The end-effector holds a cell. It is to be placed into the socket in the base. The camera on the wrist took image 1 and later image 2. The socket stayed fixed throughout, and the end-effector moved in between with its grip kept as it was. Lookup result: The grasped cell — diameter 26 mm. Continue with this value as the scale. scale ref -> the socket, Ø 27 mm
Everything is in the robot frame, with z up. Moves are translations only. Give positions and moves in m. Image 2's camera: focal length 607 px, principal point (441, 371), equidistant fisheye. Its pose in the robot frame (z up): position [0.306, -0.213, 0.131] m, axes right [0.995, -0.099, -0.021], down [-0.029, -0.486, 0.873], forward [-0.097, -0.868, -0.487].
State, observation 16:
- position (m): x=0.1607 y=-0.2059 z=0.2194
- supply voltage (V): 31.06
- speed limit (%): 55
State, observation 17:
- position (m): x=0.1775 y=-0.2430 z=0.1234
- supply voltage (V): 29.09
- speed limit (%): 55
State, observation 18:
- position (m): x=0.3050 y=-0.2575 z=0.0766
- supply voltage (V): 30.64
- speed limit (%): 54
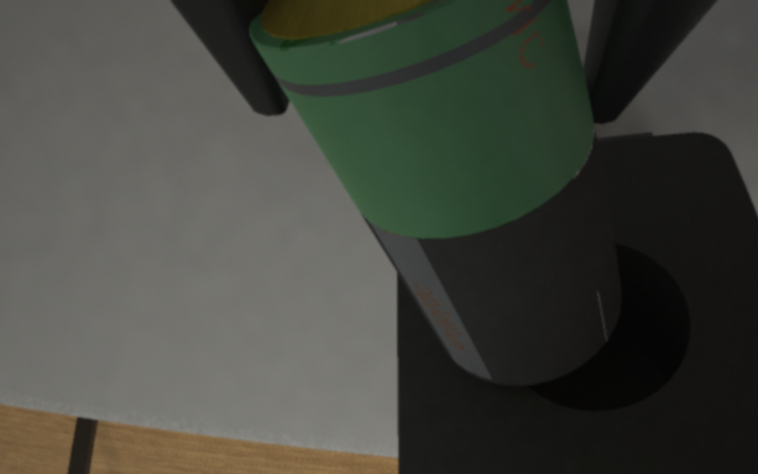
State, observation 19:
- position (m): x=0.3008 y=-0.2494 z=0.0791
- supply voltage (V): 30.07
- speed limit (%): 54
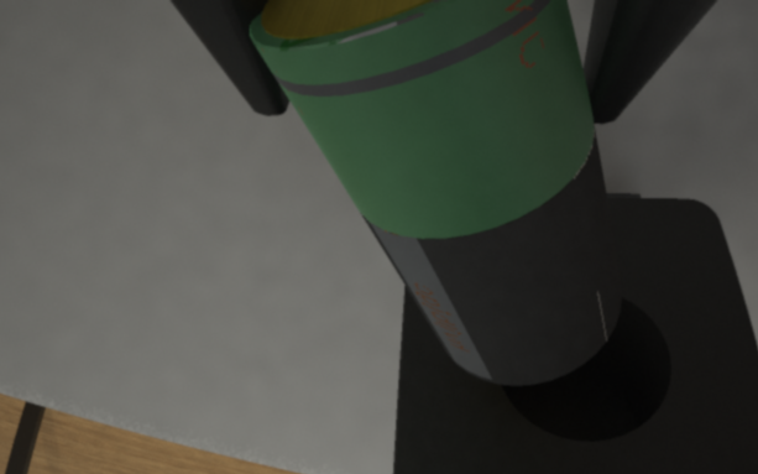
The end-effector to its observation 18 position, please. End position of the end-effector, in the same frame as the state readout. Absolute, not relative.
x=0.3050 y=-0.2575 z=0.0766
